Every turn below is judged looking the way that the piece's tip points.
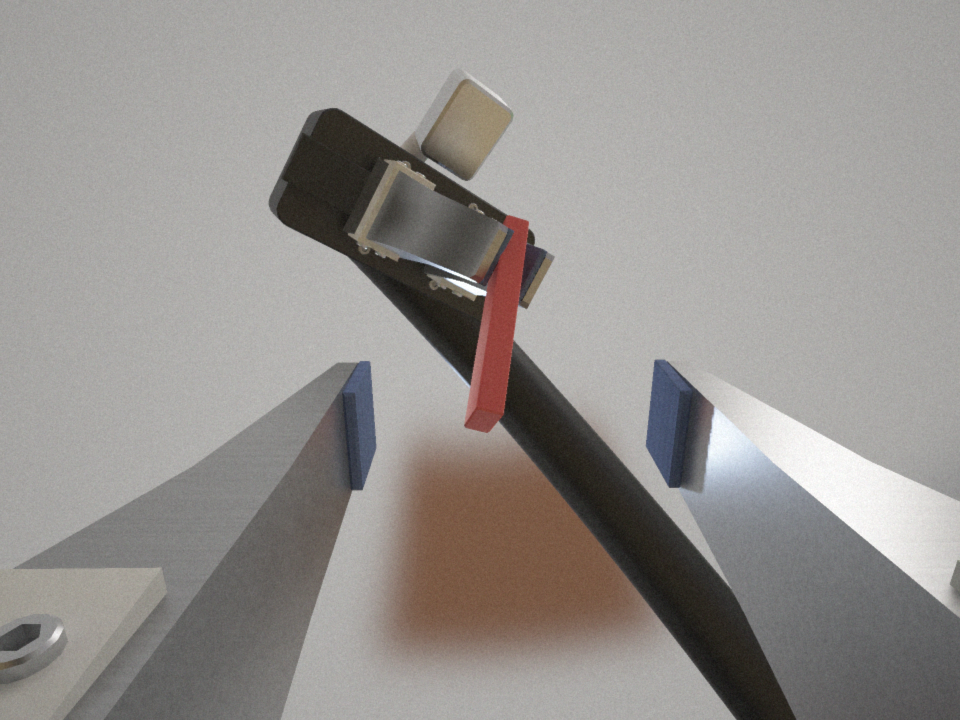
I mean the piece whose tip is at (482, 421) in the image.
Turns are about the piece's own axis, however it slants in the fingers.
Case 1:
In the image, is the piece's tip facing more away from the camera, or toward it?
Toward
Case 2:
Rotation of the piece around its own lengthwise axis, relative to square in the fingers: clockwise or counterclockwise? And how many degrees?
23° clockwise
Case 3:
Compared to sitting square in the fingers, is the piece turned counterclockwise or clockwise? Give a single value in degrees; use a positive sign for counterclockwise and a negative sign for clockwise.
-23
